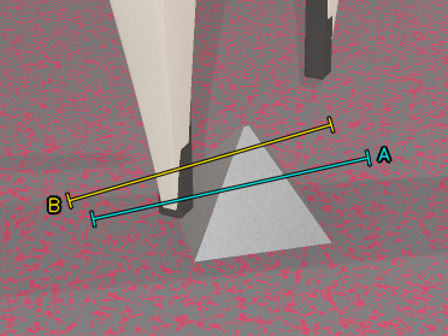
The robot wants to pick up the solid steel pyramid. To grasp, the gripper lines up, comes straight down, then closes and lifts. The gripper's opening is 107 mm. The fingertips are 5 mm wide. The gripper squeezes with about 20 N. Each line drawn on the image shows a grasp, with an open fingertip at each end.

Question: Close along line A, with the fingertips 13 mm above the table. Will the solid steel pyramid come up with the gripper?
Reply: No.
